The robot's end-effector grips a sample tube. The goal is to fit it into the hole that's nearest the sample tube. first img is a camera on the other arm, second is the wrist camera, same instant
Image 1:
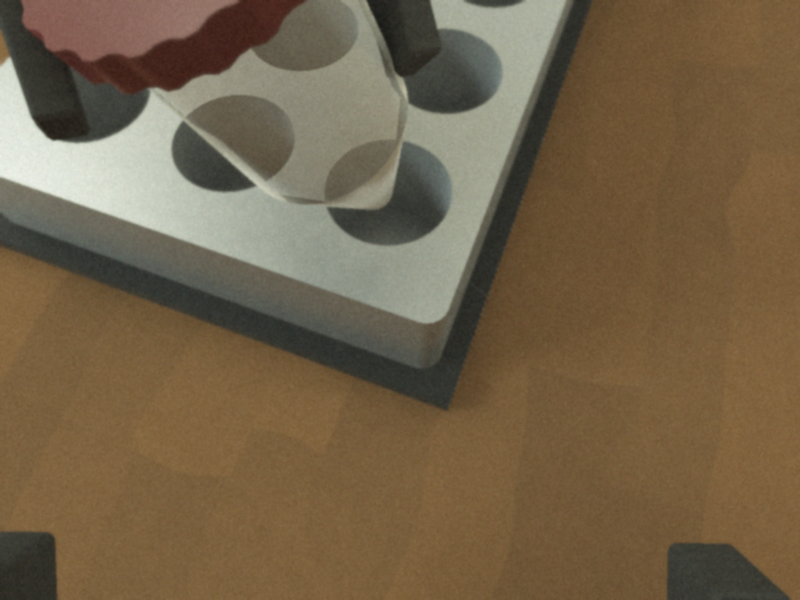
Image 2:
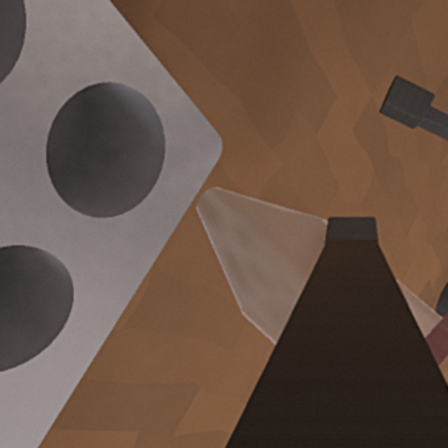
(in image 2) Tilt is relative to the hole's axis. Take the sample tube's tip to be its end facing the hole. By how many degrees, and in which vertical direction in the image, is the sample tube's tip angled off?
16° up
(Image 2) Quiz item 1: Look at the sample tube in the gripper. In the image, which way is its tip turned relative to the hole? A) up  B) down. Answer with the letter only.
A
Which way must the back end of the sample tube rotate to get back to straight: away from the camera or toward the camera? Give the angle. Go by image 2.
Toward the camera, 10°
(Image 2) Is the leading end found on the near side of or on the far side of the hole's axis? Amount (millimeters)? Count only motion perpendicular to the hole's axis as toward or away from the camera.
far side, 13.3 mm
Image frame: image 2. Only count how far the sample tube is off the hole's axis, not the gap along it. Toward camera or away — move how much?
13.3 mm toward the camera.
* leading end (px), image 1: (375, 192)
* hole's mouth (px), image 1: (388, 190)
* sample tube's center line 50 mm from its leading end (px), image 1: (234, 5)
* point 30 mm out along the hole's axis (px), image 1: (385, 94)
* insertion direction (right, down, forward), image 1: [0.00, 0.43, 0.91]
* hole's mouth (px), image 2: (111, 153)
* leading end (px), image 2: (208, 199)
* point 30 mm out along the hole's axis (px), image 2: (213, 200)
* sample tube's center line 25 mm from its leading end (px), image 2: (286, 268)
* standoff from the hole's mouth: 17.6 mm
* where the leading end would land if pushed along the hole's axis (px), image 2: (155, 175)
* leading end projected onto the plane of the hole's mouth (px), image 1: (378, 239)
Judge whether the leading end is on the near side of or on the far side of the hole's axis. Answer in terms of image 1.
near side
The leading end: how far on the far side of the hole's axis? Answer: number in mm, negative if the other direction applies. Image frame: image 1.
-13.0
